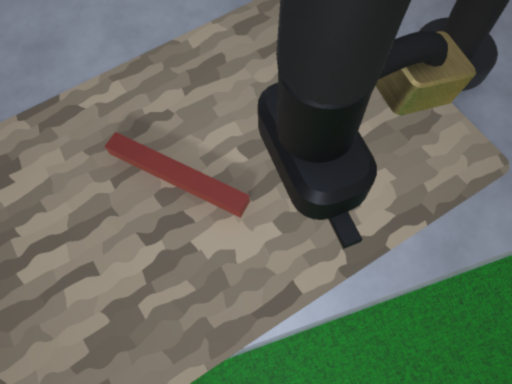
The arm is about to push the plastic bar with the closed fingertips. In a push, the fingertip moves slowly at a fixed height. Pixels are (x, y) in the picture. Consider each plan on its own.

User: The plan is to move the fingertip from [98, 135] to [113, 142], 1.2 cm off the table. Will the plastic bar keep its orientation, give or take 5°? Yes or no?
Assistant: Yes

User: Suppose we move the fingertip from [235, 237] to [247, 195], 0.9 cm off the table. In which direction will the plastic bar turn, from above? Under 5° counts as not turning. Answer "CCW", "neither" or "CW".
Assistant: CCW

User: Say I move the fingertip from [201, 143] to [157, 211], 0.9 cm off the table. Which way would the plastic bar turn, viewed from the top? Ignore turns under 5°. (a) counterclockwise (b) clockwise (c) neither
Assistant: b

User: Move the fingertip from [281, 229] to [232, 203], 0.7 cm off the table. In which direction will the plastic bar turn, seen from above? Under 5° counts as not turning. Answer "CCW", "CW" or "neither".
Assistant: neither

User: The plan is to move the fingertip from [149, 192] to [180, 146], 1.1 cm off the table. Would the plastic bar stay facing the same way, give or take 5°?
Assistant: No

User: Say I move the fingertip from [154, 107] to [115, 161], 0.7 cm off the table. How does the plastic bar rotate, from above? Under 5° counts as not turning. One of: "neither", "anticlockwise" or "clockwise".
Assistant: anticlockwise
